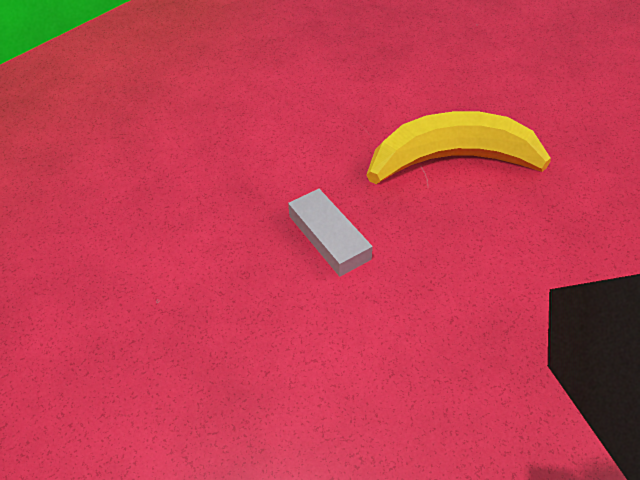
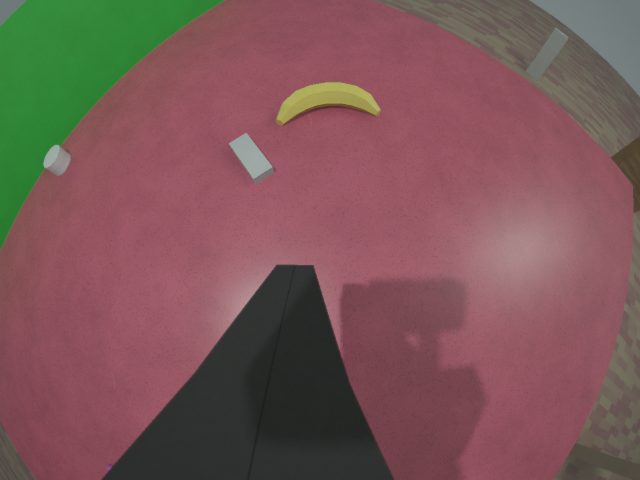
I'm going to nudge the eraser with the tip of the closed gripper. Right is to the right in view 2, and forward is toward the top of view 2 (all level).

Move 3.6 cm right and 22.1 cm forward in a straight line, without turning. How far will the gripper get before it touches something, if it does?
All the way
